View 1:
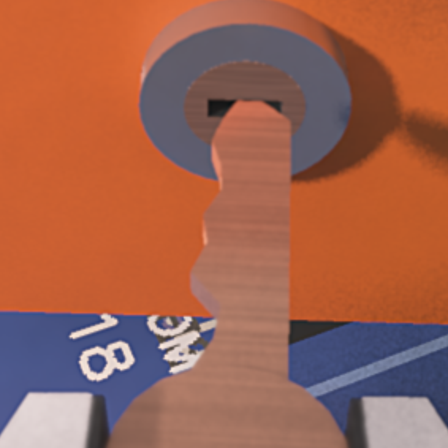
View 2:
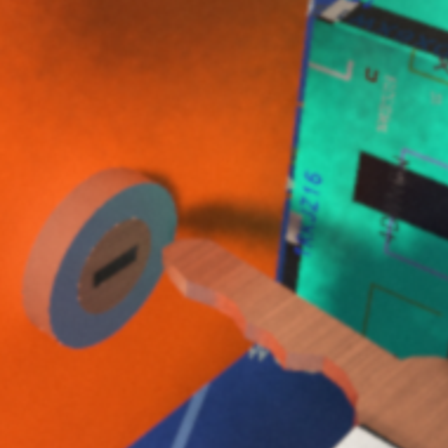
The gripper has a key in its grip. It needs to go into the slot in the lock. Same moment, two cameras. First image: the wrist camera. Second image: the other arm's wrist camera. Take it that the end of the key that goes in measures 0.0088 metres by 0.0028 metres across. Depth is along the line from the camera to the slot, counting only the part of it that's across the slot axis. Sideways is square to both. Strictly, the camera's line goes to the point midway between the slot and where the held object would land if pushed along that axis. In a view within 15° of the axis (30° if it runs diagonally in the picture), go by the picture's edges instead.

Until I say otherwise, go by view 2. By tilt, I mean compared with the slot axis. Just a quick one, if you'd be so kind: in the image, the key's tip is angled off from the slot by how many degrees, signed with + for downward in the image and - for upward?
-1.9°
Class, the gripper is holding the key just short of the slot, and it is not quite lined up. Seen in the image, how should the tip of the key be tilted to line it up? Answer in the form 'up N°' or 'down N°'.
down 1.9°
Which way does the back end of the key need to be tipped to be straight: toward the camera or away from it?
The back end needs to be tipped away from the camera.
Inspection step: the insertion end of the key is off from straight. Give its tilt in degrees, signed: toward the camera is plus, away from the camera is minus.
-2.6°
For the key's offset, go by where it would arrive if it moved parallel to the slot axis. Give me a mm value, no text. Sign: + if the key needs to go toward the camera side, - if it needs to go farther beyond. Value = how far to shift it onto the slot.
-5.8
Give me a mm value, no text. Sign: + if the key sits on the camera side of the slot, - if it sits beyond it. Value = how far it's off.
5.8
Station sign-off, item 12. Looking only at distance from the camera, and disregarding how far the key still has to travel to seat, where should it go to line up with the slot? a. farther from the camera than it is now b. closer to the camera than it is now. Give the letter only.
a
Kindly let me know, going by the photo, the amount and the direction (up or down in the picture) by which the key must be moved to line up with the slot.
Down, 5.5 mm
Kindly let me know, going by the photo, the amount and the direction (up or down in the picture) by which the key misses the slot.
Up, 5.5 mm
